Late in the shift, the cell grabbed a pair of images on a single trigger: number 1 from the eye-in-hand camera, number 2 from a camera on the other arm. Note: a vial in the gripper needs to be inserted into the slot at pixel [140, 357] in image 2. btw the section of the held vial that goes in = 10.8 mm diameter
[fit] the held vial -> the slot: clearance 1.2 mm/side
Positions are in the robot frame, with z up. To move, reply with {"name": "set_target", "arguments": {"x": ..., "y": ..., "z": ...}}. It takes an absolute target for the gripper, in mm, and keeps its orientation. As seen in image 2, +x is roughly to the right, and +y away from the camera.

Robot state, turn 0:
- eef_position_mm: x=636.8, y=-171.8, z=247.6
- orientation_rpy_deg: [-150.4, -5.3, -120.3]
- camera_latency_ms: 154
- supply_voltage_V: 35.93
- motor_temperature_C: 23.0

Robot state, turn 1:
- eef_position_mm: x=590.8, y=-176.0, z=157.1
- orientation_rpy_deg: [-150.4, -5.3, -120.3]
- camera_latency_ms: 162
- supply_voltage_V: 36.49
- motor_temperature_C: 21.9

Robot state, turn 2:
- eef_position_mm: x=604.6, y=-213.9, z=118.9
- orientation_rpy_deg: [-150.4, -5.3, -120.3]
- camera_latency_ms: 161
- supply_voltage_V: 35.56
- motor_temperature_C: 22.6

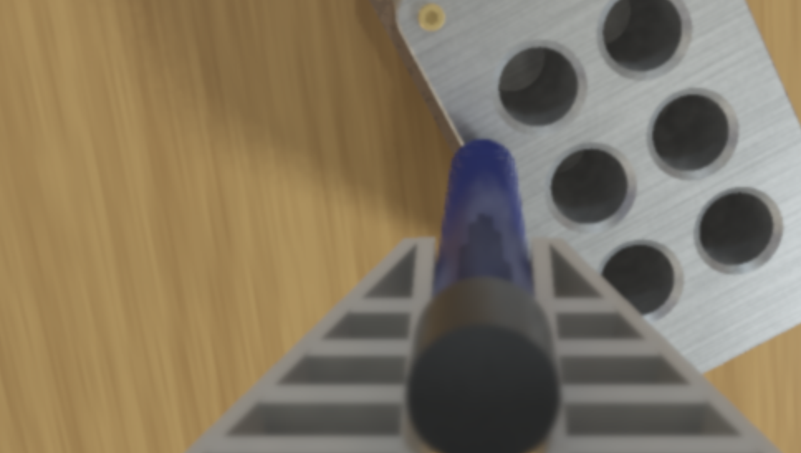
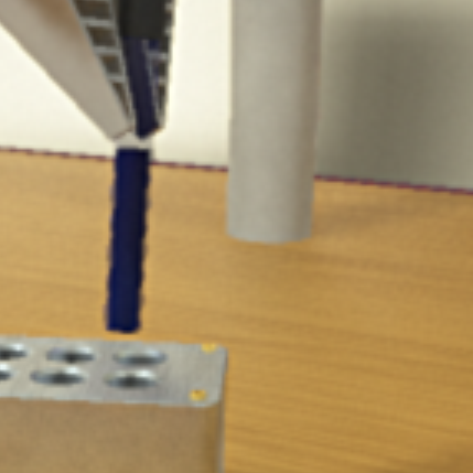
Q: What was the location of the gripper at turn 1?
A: x=590.8, y=-176.0, z=157.1

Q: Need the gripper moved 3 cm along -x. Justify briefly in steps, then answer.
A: Now at x=604.6, y=-213.9, z=118.9
Move by x=-30.0, y=0.0, z=0.0
x: 604.6 - 30.0 = 574.6
y: -213.9 + 0.0 = -213.9
z: 118.9 + 0.0 = 118.9
Final answer: {"name": "set_target", "arguments": {"x": 574.6, "y": -213.9, "z": 118.9}}
